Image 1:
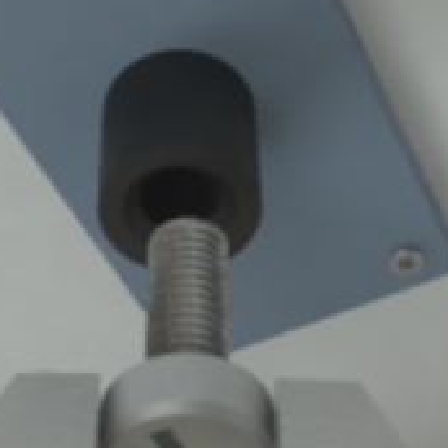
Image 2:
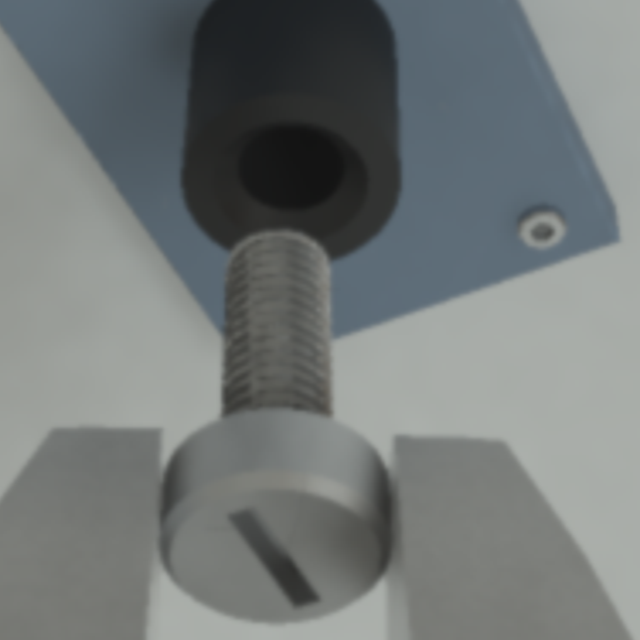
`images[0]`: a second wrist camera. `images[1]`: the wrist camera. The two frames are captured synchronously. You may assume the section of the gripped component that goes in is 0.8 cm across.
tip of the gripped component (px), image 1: (188, 247)
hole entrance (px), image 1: (179, 211)
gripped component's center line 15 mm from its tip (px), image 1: (187, 357)
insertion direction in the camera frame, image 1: [0.01, -0.75, 0.67]
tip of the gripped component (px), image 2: (277, 268)
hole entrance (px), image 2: (290, 184)
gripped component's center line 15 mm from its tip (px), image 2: (276, 413)
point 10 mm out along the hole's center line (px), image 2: (288, 273)
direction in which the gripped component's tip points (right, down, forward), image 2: [0.02, -0.75, 0.66]
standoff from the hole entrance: 7.6 mm
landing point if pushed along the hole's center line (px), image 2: (280, 201)
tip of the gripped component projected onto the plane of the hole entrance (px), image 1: (187, 198)
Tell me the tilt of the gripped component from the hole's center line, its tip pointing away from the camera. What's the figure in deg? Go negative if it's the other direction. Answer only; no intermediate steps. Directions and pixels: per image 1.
-0.5
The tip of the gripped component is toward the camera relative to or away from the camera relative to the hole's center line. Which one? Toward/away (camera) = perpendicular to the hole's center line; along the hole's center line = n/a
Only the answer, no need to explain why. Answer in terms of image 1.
toward
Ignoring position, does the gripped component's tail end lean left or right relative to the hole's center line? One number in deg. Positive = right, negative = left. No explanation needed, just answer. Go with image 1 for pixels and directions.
-0.9
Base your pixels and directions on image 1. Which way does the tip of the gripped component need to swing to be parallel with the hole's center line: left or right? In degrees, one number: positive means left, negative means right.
0.9
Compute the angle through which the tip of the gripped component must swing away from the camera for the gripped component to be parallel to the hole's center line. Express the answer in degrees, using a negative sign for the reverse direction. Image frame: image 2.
-0.5
